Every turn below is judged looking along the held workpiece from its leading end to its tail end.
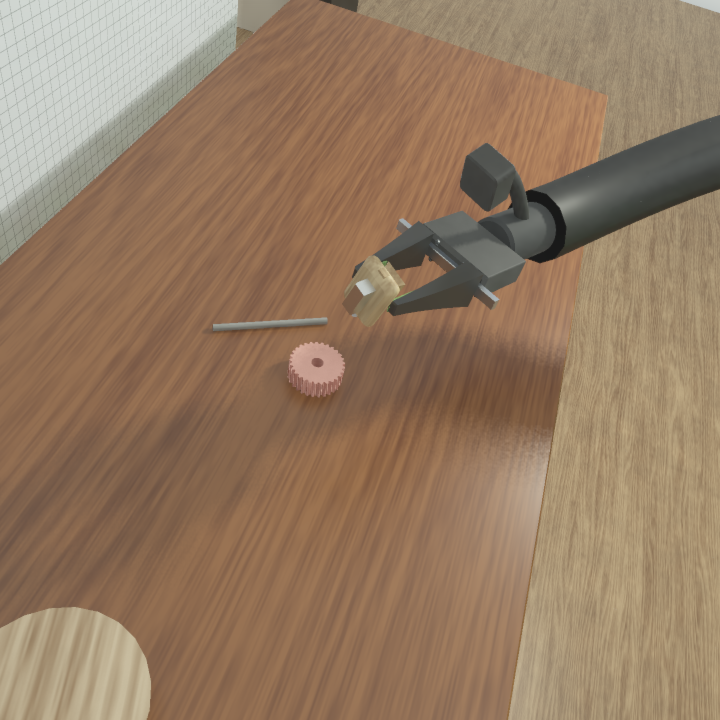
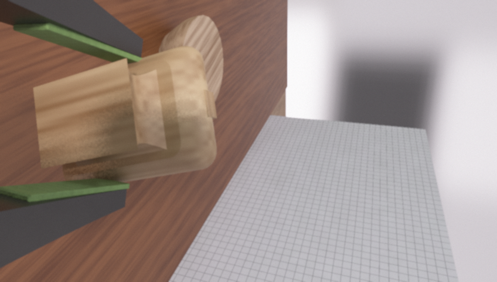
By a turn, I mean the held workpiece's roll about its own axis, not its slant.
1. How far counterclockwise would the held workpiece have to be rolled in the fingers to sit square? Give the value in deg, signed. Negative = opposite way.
16
